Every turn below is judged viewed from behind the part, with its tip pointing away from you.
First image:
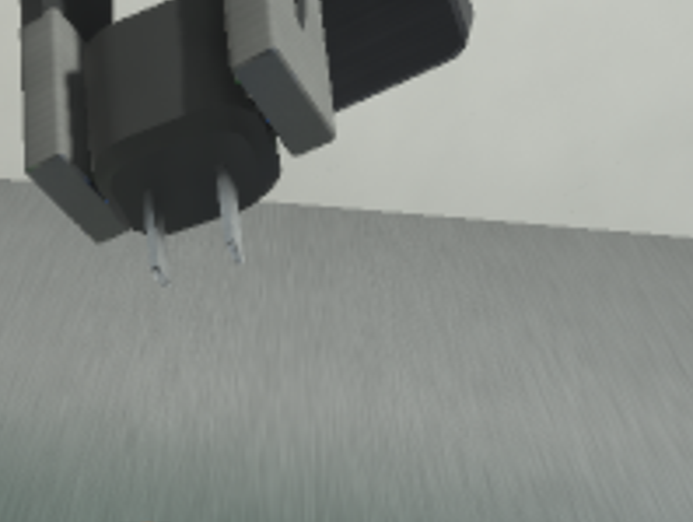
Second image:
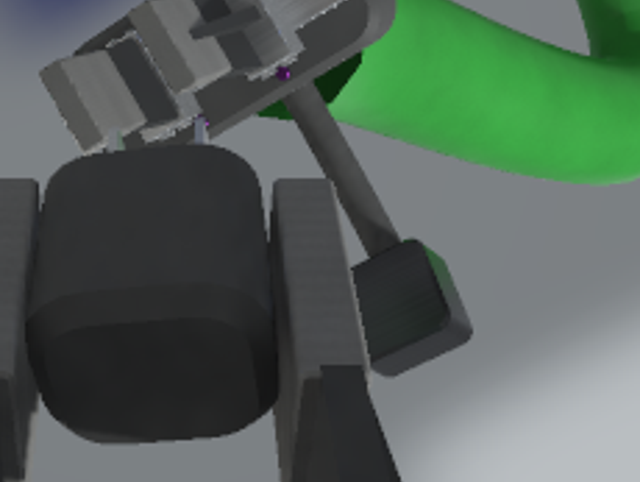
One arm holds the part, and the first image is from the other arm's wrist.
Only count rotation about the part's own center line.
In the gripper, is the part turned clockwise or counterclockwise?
counterclockwise

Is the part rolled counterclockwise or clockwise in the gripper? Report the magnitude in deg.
9 degrees counterclockwise
